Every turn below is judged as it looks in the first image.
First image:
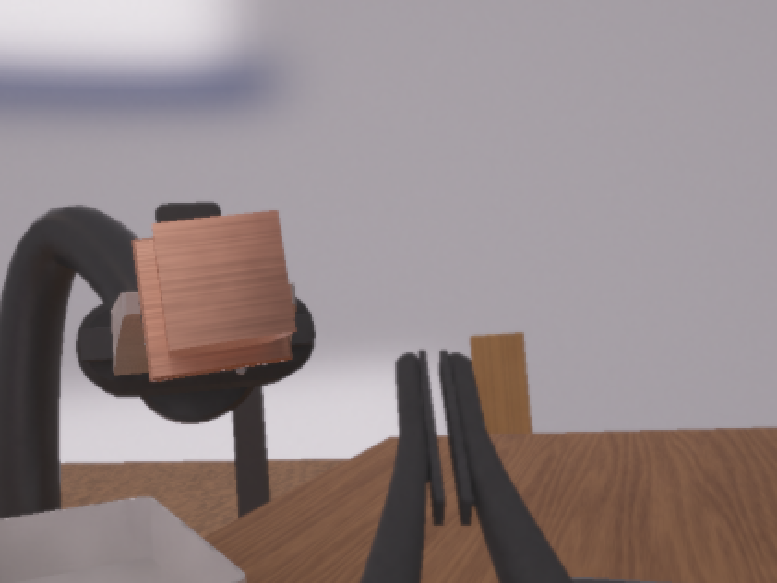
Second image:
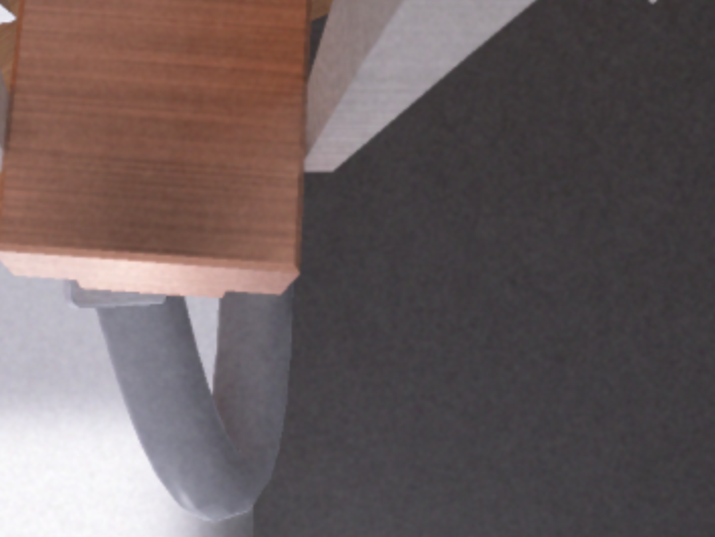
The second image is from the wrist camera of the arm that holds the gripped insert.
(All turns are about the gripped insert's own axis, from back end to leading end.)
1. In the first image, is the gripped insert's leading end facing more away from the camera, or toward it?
Toward

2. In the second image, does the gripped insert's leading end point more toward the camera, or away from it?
Away

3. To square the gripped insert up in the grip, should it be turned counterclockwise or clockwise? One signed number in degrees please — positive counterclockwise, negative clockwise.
-4
